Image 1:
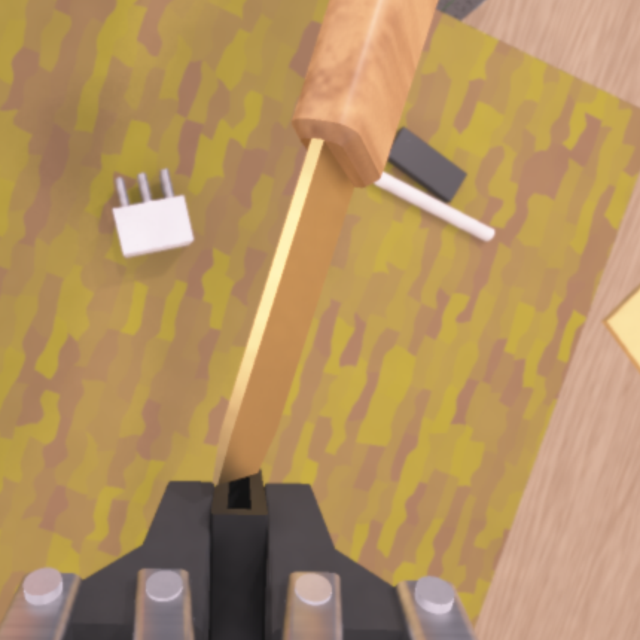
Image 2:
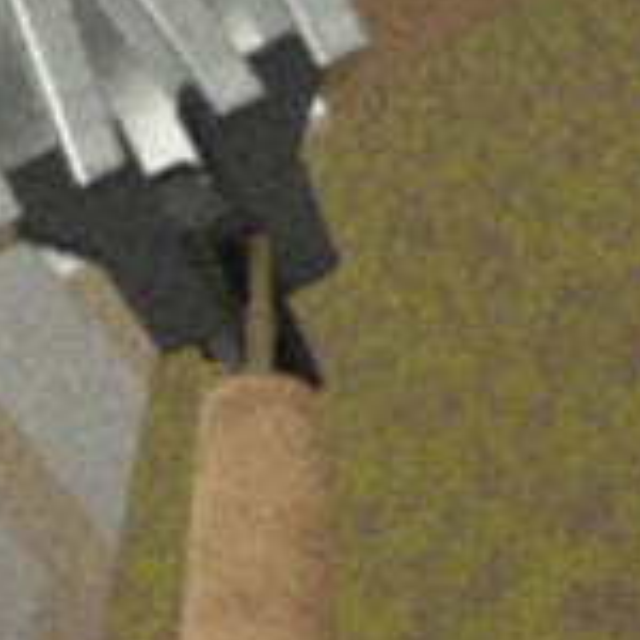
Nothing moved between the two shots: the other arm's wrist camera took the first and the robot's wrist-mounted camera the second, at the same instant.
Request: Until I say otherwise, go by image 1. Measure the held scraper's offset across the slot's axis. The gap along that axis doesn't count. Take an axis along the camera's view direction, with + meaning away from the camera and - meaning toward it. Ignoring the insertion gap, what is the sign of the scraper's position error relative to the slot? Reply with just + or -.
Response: -
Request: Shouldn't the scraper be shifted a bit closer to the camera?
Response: No
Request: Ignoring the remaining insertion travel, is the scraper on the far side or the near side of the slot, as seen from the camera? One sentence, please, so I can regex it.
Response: It is on the near side.
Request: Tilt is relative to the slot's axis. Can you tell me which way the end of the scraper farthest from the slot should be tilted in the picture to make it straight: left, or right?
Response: Left
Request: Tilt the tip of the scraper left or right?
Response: Right
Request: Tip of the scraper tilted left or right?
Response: Left
